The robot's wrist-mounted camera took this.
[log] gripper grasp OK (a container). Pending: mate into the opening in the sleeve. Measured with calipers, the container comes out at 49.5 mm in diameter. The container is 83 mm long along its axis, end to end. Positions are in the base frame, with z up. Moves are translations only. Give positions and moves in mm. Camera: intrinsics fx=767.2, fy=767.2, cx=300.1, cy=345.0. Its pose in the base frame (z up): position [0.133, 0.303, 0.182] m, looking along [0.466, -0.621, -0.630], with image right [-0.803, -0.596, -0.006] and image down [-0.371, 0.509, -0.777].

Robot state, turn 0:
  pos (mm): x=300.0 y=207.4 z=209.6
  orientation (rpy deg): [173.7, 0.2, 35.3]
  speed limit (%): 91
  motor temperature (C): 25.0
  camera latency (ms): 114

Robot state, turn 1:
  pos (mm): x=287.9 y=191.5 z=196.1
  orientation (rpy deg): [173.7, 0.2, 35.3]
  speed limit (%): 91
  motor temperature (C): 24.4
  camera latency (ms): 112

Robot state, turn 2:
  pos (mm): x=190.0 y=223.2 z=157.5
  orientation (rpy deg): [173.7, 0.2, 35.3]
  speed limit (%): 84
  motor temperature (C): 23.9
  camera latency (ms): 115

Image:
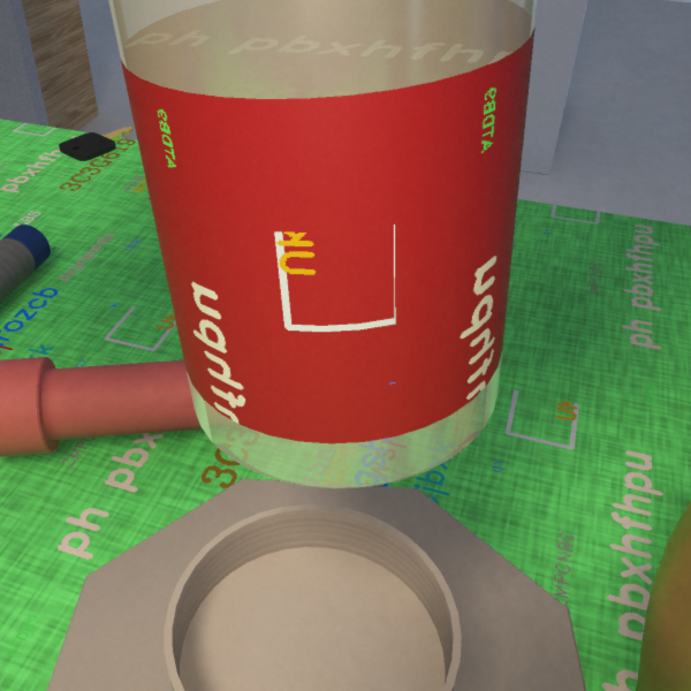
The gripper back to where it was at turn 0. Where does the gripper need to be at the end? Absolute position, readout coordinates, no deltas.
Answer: x=300.0 y=207.4 z=209.6
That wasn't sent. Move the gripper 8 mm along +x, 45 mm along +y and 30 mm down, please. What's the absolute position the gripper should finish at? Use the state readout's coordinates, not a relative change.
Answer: x=198.0 y=268.2 z=127.5
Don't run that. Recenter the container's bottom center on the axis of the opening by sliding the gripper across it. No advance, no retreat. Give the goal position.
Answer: x=184.0 y=240.1 z=157.5
